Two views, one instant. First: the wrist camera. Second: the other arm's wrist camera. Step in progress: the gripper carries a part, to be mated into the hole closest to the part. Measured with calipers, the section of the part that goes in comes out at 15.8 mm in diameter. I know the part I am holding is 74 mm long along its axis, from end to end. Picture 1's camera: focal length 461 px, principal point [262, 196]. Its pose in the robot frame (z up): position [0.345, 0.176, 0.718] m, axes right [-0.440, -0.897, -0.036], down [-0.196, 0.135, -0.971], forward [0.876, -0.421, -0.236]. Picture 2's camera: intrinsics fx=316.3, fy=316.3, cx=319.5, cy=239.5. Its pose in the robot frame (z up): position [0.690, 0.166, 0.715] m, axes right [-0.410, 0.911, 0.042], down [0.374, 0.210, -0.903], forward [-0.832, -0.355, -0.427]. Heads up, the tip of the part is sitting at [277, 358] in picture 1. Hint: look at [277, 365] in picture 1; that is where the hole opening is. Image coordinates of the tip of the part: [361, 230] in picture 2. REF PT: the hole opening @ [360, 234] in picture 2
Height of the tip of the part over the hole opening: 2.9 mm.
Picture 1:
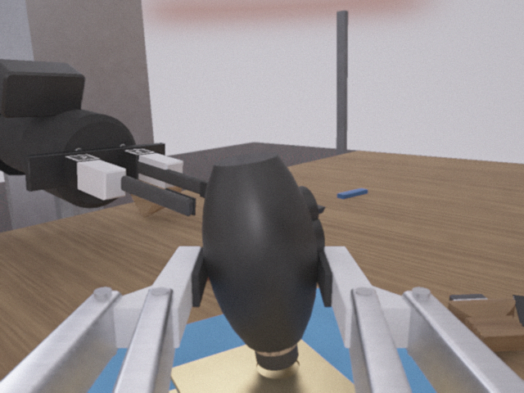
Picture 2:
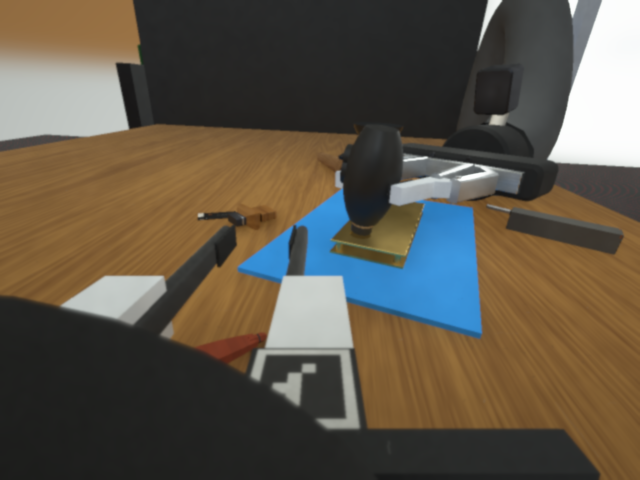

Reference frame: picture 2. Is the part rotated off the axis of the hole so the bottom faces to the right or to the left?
left
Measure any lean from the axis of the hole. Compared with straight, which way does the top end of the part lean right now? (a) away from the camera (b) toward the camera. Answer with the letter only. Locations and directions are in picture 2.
b
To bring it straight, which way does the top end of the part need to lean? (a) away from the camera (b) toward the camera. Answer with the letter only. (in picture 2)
a
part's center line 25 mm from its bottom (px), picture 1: [267, 295]
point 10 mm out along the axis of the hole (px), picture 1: [277, 340]
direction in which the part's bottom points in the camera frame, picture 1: [0.15, 0.96, 0.24]
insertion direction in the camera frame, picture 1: [0.04, 0.97, 0.24]
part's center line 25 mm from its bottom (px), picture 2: [367, 199]
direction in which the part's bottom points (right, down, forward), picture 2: [-0.12, 0.86, 0.50]
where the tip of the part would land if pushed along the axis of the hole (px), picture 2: [360, 234]
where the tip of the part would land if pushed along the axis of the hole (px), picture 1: [277, 365]
